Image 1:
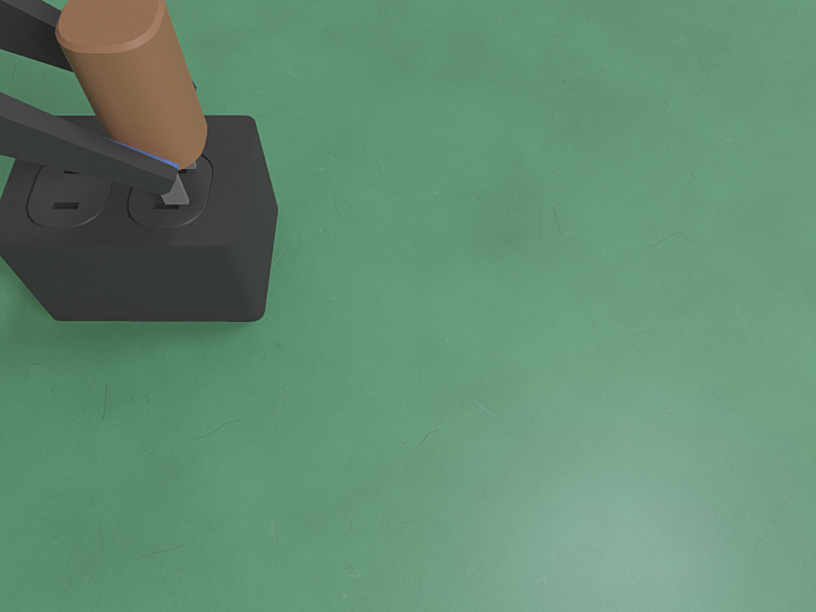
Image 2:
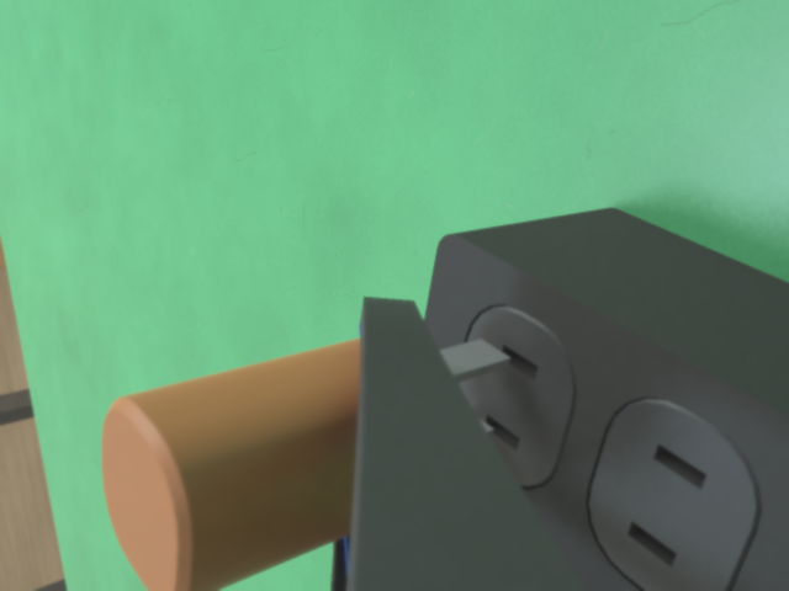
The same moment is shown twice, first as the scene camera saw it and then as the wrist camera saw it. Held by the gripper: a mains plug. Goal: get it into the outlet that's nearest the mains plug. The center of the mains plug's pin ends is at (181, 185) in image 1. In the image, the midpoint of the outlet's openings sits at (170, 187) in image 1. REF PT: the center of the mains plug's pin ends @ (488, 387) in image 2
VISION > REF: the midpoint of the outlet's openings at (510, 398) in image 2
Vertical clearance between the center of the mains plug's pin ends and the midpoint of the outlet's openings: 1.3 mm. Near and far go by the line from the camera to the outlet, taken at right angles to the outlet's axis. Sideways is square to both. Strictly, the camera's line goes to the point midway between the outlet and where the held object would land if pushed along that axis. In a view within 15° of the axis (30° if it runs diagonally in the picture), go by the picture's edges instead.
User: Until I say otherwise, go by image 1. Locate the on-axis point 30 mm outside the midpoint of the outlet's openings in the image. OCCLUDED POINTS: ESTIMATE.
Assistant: (135, 108)
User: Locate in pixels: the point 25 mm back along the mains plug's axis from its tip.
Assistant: (154, 119)
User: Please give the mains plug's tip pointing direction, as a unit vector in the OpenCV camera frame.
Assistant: [0.02, 0.52, 0.86]
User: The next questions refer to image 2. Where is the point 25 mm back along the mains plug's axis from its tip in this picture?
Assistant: (358, 430)
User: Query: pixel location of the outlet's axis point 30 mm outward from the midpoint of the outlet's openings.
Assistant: (351, 453)
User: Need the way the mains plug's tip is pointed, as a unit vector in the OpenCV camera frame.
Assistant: [0.78, -0.17, 0.61]
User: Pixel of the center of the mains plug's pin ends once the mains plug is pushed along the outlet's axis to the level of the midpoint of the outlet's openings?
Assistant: (493, 385)
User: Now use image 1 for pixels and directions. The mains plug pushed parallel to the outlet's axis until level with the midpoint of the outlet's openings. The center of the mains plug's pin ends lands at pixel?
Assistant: (182, 188)
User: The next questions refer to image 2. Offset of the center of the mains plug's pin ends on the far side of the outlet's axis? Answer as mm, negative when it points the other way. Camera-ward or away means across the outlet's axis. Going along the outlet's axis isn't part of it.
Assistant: 2.5
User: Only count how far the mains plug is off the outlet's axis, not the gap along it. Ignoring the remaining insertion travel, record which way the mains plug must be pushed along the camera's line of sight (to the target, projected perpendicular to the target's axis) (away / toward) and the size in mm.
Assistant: Toward, 2.5 mm
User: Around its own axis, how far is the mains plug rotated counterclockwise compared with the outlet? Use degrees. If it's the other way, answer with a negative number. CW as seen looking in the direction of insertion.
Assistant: 0
